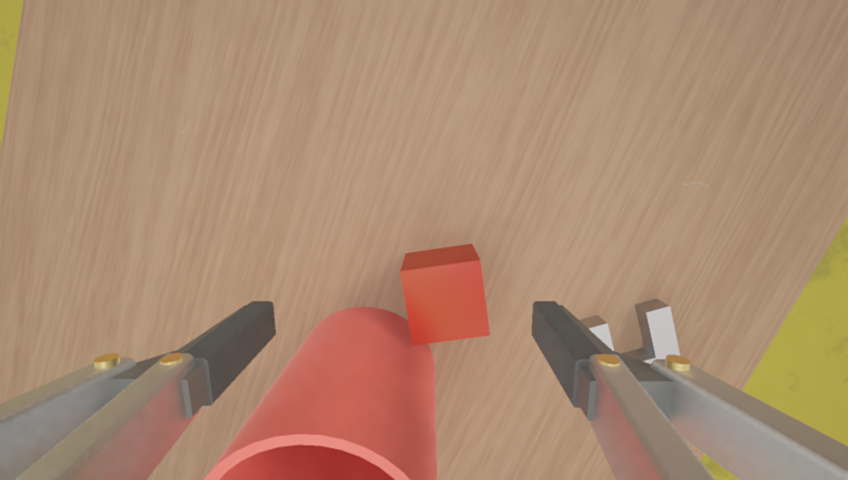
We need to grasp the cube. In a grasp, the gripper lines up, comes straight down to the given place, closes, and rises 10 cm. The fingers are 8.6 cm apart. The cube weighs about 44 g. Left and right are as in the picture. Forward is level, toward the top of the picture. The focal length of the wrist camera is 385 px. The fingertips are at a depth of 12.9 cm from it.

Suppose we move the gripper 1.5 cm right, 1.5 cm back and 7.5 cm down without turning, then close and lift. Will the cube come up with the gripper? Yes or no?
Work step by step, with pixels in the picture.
Open fingertips: (361, 289) and (522, 289)
Their height above the table: 0.8 cm
Way in: clear.
The fingers overlap it by 2.9 cm from their tips.
Width at the pads: 3.7 cm
Once gripped, the pads press on it about 5° from head-on.
Weight: about 44 g
Center of mass: (444, 291), 0.3 cm horizontally from the middle of where it's gripped
The pads can hold that.
Answer: Yes
